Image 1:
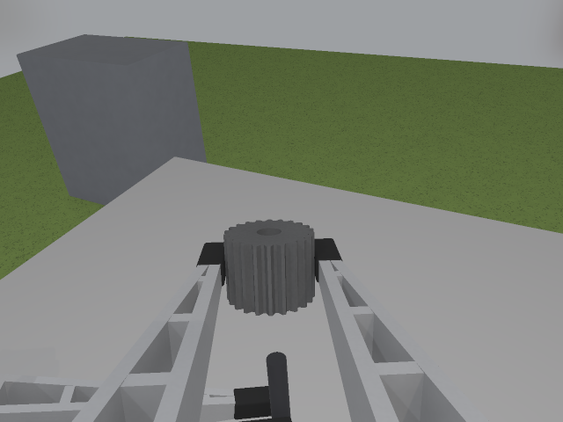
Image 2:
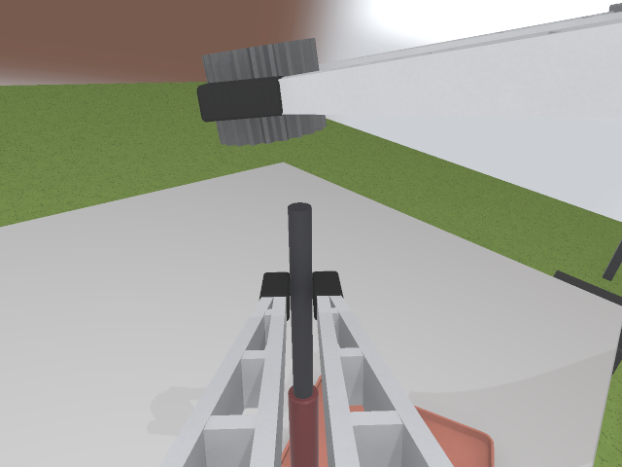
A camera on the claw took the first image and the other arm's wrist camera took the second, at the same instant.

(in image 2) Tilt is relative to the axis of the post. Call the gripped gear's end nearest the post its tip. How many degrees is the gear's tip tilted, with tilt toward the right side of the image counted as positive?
7.7°

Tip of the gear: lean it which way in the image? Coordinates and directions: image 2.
Left

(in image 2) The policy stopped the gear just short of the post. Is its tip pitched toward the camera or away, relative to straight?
Its tip is pitched toward the camera.
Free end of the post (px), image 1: (276, 358)
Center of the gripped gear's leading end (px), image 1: (271, 294)
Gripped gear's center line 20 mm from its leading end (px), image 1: (269, 234)
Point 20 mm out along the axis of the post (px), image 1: (271, 306)
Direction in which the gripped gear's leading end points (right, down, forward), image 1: [0.02, 0.97, 0.25]
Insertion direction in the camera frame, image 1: [0.06, 0.92, 0.39]
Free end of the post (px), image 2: (299, 206)
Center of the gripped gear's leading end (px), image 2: (273, 133)
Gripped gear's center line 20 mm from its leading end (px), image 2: (259, 50)
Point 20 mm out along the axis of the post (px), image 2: (298, 133)
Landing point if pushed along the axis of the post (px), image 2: (276, 206)
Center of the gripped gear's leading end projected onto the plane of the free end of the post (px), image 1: (275, 345)
